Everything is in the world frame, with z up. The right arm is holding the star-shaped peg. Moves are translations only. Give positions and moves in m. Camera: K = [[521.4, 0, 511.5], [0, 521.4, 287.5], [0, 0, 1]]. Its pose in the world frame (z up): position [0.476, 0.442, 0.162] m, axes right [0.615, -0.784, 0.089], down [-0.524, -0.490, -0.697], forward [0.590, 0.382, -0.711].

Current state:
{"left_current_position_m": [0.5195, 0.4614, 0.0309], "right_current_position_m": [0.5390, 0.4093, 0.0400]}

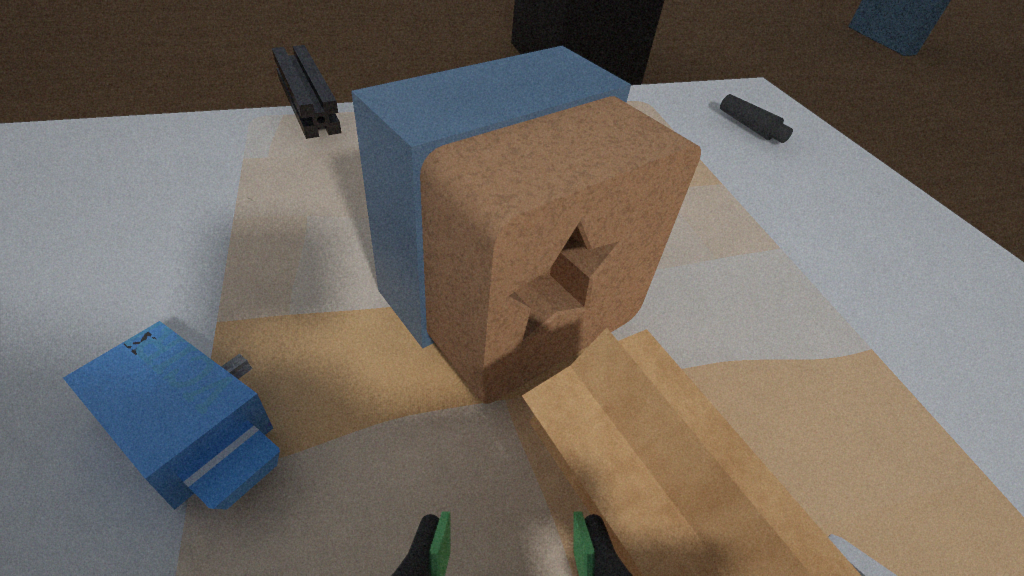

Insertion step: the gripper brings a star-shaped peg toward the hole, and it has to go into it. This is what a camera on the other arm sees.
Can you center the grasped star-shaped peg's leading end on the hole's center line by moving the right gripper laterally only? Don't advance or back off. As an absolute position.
[0.5557, 0.4049, 0.0413]
